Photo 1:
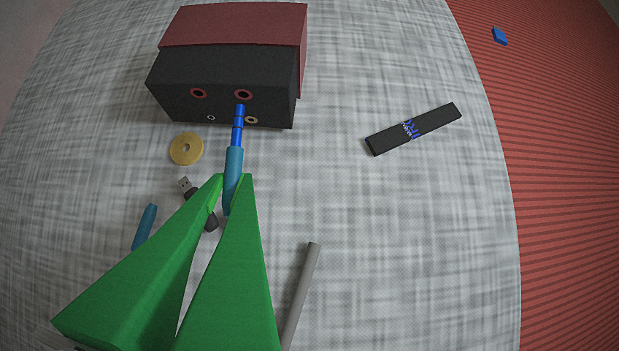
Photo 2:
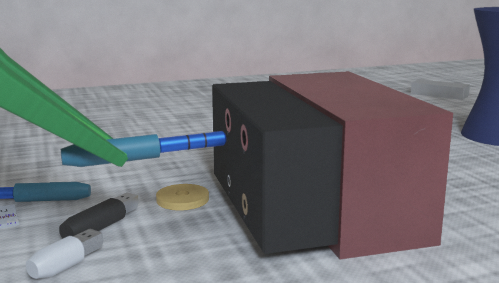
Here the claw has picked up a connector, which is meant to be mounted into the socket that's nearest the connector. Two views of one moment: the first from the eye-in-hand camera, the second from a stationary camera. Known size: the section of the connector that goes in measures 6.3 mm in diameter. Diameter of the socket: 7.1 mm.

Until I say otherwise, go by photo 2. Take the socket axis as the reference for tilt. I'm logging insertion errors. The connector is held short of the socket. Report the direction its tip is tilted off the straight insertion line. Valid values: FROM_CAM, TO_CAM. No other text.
FROM_CAM

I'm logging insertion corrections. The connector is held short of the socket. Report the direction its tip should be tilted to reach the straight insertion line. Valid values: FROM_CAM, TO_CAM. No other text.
TO_CAM

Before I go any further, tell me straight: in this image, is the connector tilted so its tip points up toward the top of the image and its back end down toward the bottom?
Yes
